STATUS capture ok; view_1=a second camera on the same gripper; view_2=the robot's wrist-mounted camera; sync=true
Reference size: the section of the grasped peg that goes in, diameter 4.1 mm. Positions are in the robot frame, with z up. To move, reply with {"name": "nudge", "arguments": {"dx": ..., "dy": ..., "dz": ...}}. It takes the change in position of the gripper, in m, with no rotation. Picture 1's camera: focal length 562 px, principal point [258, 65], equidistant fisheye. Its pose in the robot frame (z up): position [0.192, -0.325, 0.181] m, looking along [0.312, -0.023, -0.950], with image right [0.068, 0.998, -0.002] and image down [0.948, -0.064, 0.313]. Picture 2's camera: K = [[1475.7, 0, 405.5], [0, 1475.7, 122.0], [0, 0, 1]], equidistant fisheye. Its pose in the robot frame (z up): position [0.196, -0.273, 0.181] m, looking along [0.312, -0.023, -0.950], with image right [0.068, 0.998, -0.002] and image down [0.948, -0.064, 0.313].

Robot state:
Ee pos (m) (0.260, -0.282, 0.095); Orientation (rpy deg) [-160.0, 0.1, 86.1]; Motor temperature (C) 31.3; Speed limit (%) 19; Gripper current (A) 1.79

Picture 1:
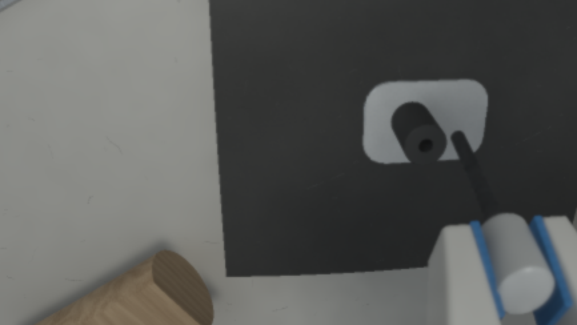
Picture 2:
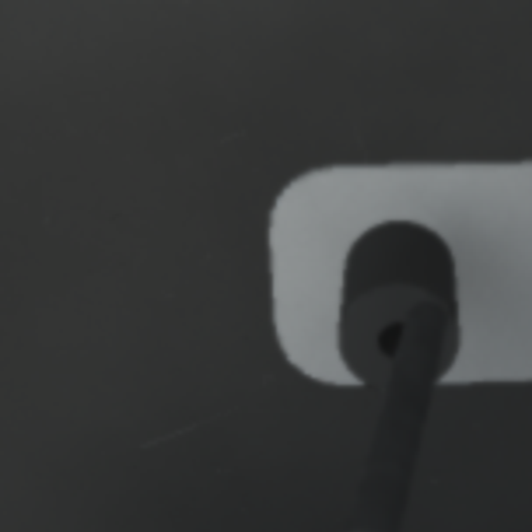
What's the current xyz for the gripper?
(0.260, -0.282, 0.095)
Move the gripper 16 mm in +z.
{"name": "nudge", "arguments": {"dx": 0.000, "dy": 0.000, "dz": 0.016}}
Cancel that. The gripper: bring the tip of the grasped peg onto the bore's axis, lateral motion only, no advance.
{"name": "nudge", "arguments": {"dx": 0.011, "dy": -0.004, "dz": 0.000}}
